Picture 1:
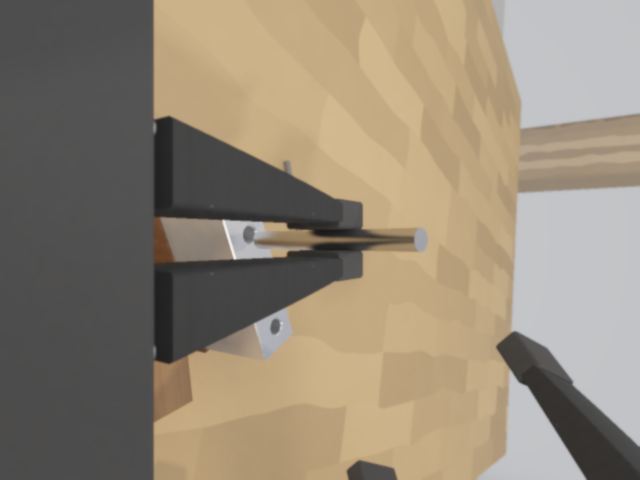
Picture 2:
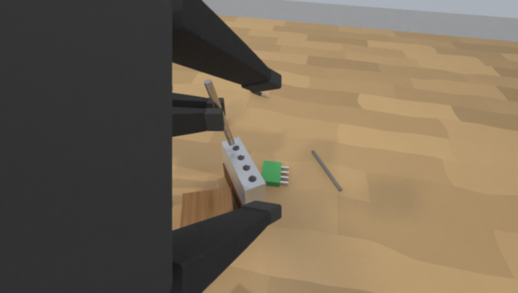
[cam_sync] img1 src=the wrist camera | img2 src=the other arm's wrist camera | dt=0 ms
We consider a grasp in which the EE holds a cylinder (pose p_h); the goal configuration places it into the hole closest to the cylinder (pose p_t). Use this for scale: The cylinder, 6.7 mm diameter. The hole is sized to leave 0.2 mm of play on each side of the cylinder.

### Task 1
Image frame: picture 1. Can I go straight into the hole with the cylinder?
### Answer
Not yet. Swing the cylinder's back end 12 degrees away from the viewer, pivoting on its leading end. Move the cylinder 2.1 mm toward the top of the picture and 3.5 mm away from the viewer. Then slide it straight in.
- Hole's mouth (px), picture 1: [250, 234]
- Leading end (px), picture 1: [260, 240]
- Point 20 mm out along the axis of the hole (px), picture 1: [289, 234]
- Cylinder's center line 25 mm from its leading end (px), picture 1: [304, 240]
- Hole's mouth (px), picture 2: [235, 147]
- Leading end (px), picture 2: [231, 143]
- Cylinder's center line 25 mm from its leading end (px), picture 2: [224, 125]
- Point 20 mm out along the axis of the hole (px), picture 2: [234, 133]
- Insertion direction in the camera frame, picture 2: [-0.02, 0.70, 0.71]
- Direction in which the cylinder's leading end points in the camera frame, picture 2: [0.19, 0.68, 0.70]
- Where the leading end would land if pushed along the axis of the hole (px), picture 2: [232, 149]
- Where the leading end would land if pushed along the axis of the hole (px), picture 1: [244, 240]

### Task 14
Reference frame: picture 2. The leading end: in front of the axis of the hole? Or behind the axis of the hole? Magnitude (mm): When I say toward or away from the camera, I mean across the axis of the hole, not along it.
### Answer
1.8 mm in front
